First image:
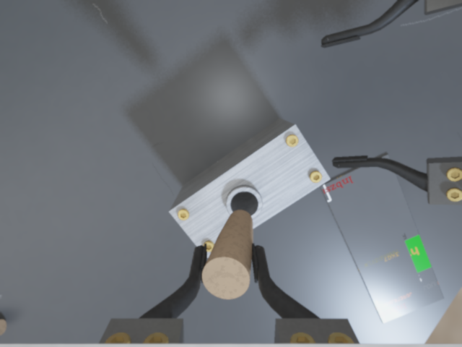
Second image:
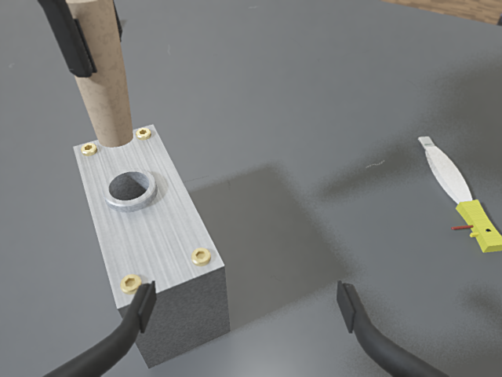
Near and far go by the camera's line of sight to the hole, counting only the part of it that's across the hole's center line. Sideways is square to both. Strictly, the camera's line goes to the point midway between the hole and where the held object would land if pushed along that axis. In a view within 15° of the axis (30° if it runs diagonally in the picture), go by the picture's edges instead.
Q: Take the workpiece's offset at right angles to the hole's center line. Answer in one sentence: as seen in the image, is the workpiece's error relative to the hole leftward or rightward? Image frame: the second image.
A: Its error is rightward.
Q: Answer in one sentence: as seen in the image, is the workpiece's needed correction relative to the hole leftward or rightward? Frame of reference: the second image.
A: Its needed correction is leftward.
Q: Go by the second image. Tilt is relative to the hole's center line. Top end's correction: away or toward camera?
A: toward
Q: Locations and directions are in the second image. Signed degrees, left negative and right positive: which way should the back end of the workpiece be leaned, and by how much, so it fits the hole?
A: -3°
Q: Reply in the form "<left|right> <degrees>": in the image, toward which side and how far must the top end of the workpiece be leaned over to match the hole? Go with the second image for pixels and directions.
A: left 3
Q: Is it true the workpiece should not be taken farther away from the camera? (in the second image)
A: Yes
